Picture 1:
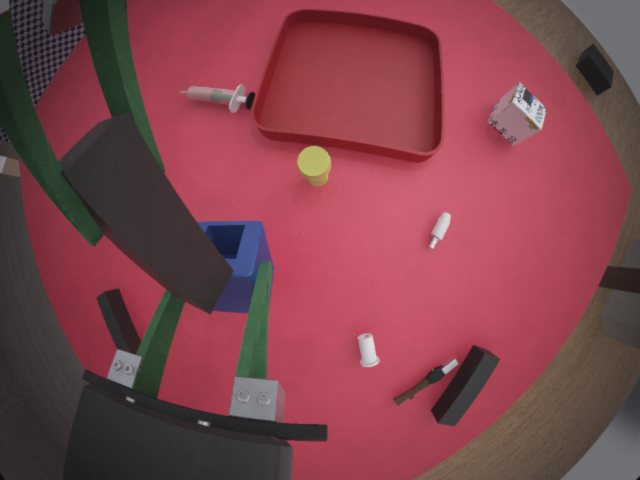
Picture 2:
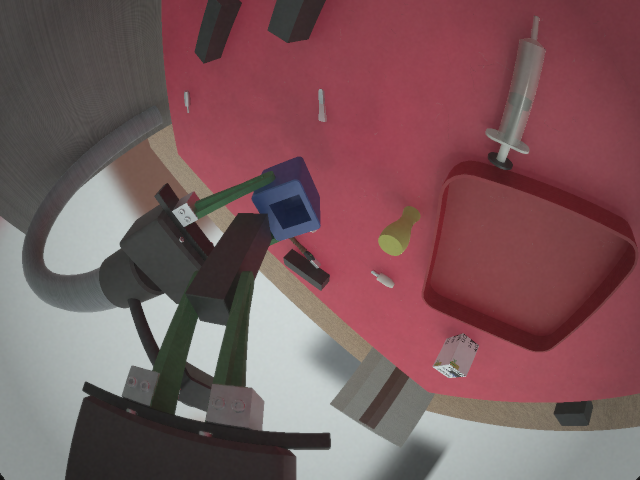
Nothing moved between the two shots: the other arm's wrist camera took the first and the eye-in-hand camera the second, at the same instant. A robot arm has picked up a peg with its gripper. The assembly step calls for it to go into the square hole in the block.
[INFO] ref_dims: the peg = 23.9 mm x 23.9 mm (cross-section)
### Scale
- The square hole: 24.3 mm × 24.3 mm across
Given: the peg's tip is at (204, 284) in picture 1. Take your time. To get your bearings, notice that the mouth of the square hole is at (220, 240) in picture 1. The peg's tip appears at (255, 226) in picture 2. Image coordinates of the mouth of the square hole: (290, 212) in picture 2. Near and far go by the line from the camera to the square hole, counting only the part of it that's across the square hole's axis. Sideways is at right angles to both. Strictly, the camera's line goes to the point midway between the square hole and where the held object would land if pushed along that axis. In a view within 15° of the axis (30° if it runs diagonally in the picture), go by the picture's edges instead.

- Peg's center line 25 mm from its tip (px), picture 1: (176, 257)
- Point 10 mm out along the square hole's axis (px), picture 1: (215, 228)
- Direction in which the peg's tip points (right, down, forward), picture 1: [0.11, 0.60, 0.79]
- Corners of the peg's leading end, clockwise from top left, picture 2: (239, 213), (267, 213), (271, 238), (244, 237)
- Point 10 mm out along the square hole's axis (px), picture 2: (289, 220)
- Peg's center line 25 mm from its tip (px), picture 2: (244, 245)
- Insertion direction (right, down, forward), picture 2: [-0.02, -0.62, 0.78]
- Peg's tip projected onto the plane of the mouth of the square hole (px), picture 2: (255, 224)
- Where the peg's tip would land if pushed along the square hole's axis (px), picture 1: (206, 287)

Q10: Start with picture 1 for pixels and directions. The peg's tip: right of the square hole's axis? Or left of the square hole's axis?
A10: Left

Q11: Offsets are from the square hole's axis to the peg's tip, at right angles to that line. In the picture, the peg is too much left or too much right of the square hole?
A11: Too much left

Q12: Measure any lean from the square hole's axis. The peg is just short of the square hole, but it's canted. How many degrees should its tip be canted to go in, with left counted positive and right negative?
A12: +8°

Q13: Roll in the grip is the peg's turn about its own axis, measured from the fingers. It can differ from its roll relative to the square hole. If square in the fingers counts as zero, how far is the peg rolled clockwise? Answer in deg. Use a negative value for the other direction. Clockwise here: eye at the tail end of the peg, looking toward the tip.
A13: 0

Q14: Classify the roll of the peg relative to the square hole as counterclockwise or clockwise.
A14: Clockwise

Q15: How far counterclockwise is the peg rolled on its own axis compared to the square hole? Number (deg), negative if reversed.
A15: -19

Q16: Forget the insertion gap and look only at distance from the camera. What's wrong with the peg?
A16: Too close to the camera.

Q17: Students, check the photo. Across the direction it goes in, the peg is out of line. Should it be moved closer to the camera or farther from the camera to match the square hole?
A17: Farther

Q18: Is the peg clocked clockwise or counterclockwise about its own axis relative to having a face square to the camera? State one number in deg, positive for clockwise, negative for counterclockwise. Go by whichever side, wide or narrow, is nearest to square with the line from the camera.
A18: -15
